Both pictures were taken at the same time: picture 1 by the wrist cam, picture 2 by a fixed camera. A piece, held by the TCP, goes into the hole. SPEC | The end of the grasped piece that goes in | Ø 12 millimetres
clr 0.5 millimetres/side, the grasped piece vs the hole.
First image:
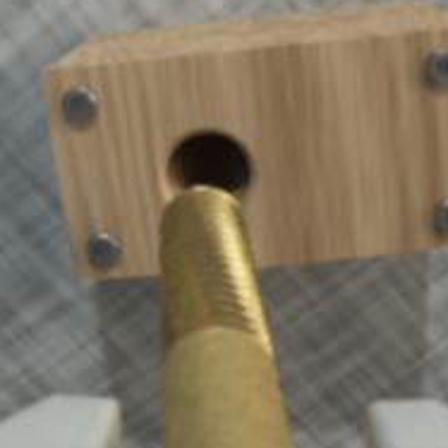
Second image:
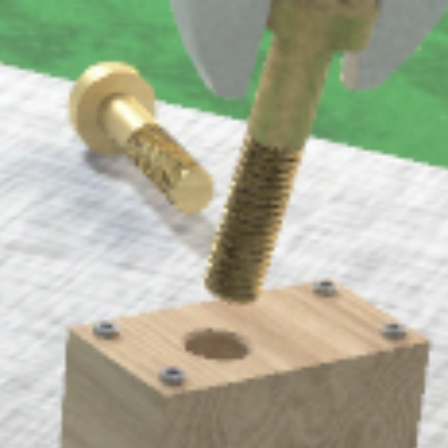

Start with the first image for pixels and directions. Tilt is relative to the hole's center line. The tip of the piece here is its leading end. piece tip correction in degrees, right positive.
9

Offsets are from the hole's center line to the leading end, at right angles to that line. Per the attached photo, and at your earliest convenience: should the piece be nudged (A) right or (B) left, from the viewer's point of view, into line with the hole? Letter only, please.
B

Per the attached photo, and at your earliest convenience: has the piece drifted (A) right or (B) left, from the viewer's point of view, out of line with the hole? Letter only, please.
A

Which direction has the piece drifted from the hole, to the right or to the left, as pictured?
It has drifted to the right.

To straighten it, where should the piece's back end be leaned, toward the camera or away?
It should be leaned toward the camera.

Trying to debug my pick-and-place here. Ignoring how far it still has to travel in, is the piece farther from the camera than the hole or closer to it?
Farther

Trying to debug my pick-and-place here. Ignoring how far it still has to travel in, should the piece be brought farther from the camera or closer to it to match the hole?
Closer

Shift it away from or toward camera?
Toward
